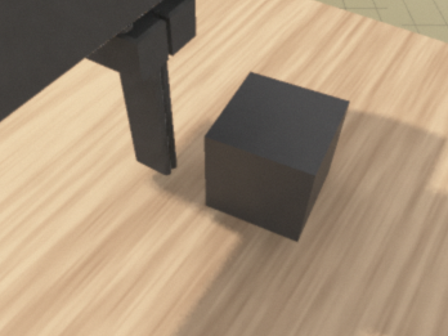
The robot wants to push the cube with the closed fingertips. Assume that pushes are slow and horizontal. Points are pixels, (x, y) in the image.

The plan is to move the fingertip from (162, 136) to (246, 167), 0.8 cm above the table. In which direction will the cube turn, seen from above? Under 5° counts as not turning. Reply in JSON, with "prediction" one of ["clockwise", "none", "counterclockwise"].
{"prediction": "none"}
